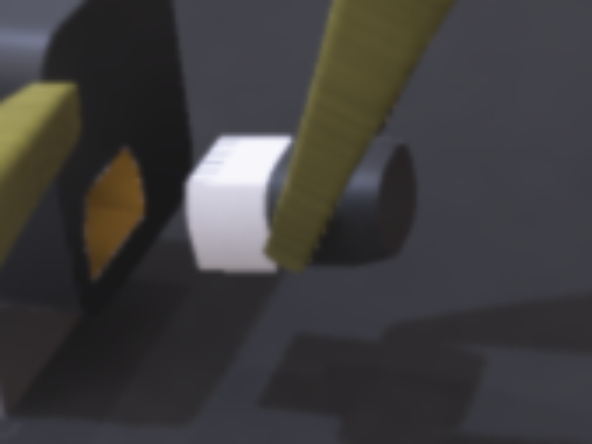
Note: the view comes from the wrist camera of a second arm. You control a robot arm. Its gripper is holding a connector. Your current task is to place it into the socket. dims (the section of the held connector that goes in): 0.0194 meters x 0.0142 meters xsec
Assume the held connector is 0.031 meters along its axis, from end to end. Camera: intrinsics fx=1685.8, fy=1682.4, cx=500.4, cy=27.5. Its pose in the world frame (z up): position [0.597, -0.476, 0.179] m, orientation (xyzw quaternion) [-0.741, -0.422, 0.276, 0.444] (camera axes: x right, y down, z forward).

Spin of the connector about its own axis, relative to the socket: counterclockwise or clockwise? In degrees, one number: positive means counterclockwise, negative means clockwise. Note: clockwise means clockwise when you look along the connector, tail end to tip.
0
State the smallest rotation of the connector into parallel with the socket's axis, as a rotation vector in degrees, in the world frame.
[-4, 4, 0]
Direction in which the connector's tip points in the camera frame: [-0.96, 0.02, 0.26]
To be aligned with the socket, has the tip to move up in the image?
No
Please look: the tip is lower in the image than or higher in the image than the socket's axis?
Higher
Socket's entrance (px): (113, 207)
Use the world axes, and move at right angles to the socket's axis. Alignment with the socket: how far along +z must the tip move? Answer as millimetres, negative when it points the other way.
-1.8
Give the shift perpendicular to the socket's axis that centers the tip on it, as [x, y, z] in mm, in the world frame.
[2.2, -2.1, -1.8]
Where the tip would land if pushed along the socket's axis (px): (119, 188)
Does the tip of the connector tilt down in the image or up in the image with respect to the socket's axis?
Down
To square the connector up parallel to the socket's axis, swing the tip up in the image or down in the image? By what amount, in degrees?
5° up
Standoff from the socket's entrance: 16.0 mm
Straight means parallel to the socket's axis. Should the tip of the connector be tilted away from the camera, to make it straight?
No
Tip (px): (212, 198)
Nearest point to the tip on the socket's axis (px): (206, 217)
